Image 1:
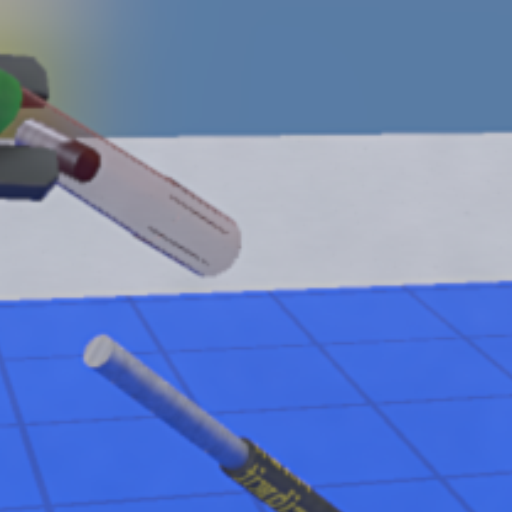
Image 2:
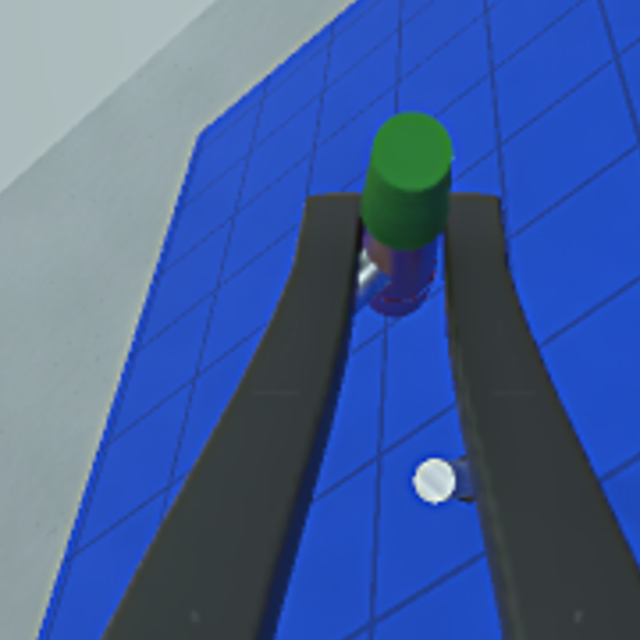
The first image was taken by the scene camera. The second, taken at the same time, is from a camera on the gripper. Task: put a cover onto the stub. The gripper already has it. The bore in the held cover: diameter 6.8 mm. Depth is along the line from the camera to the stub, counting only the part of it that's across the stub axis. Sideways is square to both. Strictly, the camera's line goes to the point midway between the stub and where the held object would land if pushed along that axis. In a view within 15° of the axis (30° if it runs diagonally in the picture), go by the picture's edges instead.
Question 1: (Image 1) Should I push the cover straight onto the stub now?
No. Swing the cover's back end 7 degrees up in the image and 8 degrees away from the camera, pivoting on its leading end. Move the cover 28 mm down in the image and 14 mm away from the camera. Then guide it straight on.
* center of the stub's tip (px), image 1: x=98, y=351
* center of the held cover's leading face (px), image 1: x=213, y=246
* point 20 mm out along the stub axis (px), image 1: x=33, y=302
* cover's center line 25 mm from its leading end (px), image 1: x=137, y=198
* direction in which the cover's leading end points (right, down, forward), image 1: [0.50, 0.38, 0.78]
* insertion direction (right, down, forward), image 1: [0.52, 0.53, 0.67]
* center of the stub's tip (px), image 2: x=434, y=480
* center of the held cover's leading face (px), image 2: x=395, y=281
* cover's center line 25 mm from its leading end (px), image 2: x=398, y=258
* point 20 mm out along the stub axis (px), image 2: x=415, y=481
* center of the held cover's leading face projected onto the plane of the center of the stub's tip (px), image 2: x=402, y=288
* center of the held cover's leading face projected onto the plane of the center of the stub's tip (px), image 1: x=236, y=267

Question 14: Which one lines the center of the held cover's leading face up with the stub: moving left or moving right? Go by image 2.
right

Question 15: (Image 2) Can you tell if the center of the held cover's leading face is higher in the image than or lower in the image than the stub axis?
higher

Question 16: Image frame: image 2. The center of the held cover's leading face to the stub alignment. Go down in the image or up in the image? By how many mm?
31 mm down
